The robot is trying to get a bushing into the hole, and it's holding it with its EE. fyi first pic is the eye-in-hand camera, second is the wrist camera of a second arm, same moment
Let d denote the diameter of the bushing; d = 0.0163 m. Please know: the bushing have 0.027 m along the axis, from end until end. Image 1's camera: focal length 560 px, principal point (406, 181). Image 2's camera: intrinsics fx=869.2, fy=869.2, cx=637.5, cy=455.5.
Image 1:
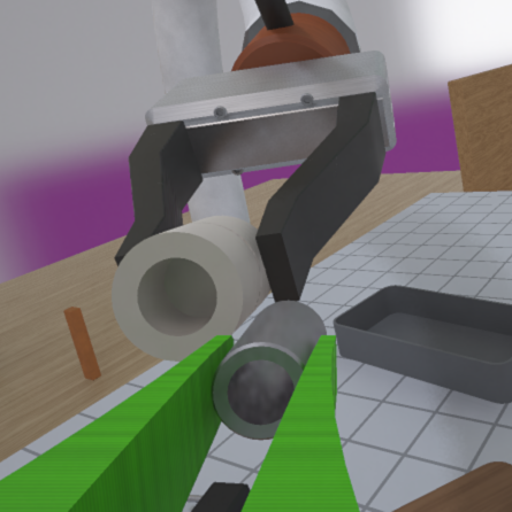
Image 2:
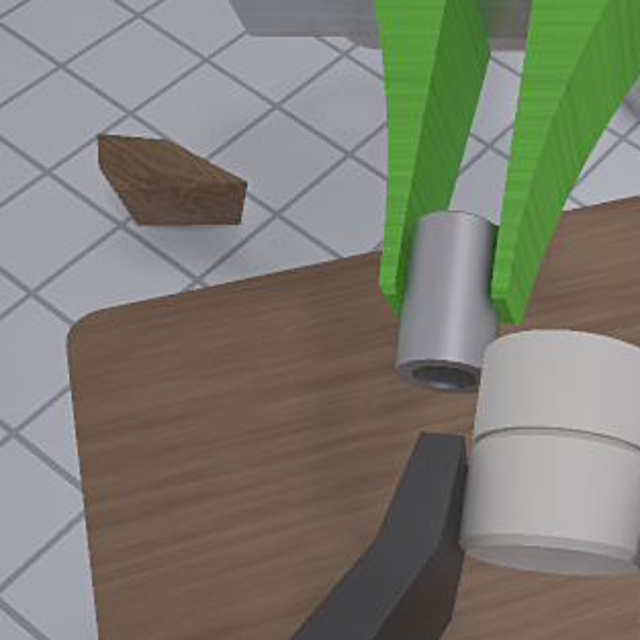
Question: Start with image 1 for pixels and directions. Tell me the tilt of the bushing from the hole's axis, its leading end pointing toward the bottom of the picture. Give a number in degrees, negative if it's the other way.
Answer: 1
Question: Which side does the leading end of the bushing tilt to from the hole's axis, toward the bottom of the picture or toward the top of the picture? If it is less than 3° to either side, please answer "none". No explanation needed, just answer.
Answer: none
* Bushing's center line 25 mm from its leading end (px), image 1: (263, 388)
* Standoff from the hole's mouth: 0.5 mm
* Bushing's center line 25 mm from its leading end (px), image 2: (459, 243)
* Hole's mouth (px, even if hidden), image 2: (574, 367)
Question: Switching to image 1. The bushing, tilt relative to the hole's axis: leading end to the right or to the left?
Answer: Left
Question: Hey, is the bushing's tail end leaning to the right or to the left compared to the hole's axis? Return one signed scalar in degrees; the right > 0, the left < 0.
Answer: 3
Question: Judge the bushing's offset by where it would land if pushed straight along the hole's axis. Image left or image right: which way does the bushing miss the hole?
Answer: Image right
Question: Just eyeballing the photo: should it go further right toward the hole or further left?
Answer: It should go further left.
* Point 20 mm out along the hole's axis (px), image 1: (130, 327)
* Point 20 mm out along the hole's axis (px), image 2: (587, 251)
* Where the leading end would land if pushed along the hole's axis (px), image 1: (288, 337)
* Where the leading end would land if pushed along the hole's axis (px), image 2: (445, 380)
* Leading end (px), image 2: (445, 377)
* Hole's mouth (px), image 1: (177, 297)
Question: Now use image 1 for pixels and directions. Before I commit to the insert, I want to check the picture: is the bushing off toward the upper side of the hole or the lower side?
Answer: It's off toward the lower side in the picture.
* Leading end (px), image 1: (288, 338)
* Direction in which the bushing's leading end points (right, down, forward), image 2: [-0.04, 0.96, -0.27]
